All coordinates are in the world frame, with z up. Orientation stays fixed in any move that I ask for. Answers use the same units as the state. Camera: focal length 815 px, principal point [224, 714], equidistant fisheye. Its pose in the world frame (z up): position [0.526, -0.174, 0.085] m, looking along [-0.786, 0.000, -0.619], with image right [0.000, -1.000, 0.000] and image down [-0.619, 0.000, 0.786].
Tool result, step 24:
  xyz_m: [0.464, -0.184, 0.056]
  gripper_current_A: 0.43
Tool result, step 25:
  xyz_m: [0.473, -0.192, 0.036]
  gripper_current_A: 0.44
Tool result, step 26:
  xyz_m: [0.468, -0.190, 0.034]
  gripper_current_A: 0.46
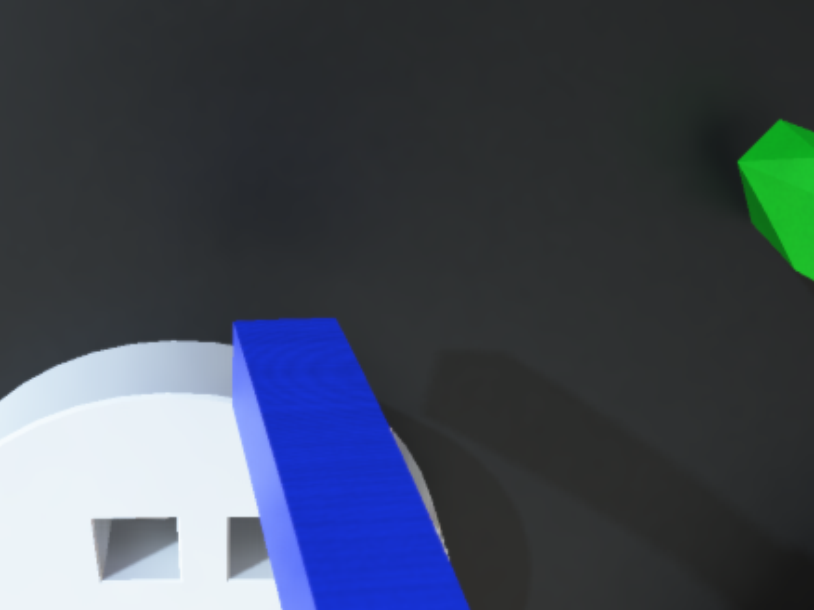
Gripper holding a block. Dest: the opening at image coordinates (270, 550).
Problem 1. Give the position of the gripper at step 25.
[0.473, -0.192, 0.036]
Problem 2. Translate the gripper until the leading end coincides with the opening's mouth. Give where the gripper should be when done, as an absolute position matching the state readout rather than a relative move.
[0.425, -0.190, 0.026]
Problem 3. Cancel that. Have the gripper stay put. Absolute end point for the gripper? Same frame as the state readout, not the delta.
[0.468, -0.190, 0.034]
